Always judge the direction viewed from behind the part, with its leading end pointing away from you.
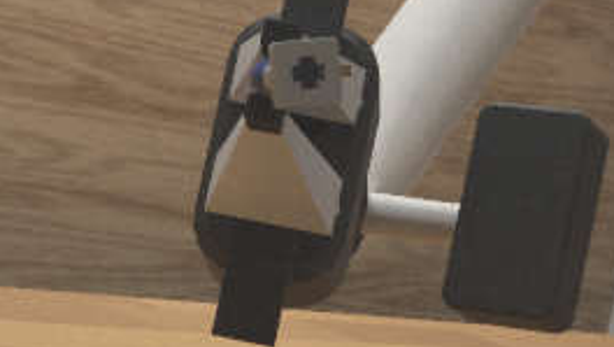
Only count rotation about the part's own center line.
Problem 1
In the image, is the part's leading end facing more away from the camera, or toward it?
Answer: toward
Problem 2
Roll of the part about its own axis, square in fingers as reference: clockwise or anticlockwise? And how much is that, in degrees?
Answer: 18° clockwise
